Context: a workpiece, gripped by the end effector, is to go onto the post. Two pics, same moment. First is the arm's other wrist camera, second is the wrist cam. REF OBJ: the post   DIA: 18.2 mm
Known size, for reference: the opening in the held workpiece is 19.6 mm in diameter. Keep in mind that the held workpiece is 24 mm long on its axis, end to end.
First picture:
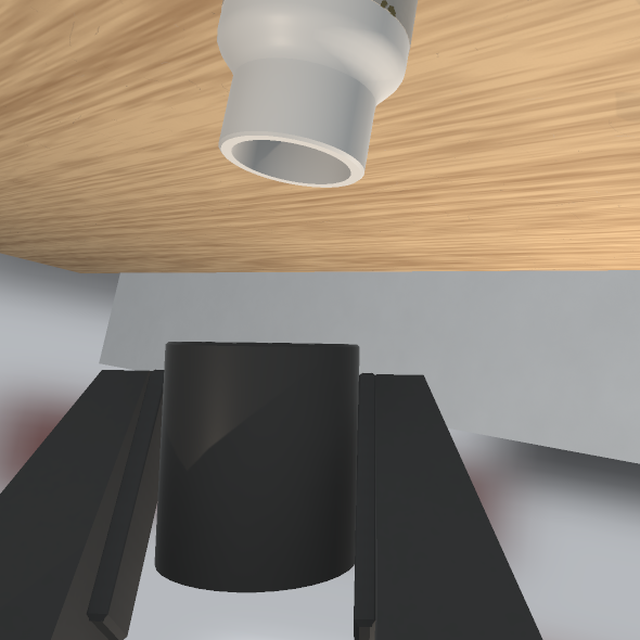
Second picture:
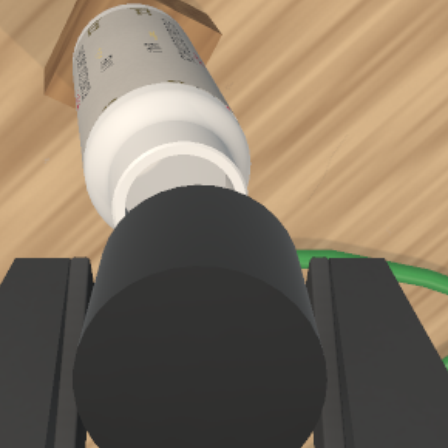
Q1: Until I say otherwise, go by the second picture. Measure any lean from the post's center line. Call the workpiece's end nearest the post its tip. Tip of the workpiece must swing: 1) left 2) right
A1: 1

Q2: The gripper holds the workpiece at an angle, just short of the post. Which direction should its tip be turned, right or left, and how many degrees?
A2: Left, 6.7 degrees

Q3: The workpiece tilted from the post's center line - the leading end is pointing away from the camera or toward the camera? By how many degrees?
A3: away, 6.8 degrees

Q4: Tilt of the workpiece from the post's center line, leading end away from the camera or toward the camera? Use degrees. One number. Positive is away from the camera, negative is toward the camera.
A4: +6.8

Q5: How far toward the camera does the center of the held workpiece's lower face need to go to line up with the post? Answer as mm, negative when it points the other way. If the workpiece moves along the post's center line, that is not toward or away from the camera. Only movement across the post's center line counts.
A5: -0.7

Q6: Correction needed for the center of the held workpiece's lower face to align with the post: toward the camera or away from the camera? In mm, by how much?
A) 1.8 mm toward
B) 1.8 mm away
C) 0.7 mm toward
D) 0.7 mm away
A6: D
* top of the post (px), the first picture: [291, 163]
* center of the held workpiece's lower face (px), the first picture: [264, 343]
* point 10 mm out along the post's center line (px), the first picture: [276, 241]
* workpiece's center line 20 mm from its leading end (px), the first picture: [258, 520]
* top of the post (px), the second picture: [181, 208]
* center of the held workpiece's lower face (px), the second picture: [199, 280]
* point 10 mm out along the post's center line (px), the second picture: [191, 239]
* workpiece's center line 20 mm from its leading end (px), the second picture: [199, 363]
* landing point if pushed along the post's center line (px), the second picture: [175, 205]
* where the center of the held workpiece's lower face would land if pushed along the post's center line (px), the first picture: [297, 166]
